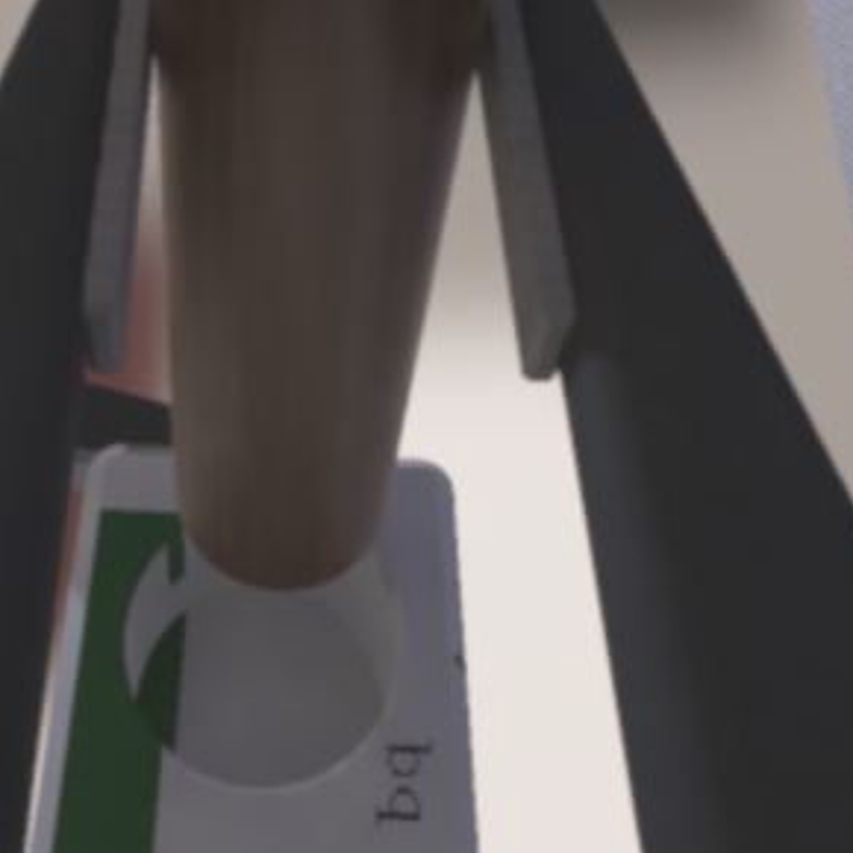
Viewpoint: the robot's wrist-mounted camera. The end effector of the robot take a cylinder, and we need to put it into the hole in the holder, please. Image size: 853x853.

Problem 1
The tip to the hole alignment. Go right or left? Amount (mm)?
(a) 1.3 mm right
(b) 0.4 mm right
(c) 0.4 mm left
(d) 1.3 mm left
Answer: d
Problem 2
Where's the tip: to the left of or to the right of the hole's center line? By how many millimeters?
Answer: Right, 1.3 mm
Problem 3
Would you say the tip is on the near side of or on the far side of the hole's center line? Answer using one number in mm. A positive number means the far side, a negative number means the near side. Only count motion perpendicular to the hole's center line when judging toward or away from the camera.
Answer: 10.9
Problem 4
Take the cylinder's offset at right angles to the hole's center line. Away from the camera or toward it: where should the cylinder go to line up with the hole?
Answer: Toward it
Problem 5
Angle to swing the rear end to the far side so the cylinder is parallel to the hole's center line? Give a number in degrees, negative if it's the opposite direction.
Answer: 1
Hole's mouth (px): (261, 631)
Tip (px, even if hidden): (281, 490)
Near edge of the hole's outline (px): (253, 785)
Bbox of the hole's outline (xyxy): [124, 500, 397, 784]
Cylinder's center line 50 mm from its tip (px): (304, 192)
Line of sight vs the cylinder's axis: 26 deg
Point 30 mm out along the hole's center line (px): (268, 489)
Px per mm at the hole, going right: 9.8
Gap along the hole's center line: 8.6 mm
